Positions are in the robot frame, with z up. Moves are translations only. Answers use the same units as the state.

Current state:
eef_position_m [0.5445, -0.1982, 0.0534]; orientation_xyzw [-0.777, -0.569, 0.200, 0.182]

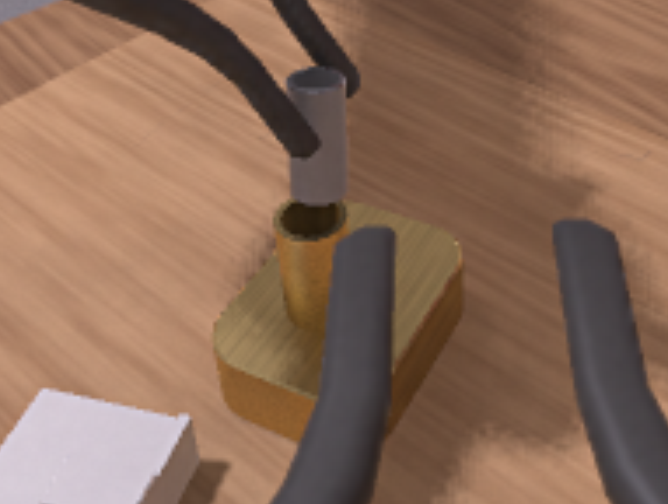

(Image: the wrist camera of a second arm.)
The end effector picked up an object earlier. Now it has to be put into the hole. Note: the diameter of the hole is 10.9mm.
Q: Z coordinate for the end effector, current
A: 0.0534 m
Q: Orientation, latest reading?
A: [-0.777, -0.569, 0.200, 0.182]
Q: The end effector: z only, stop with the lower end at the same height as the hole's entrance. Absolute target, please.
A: [0.5445, -0.1982, 0.0499]
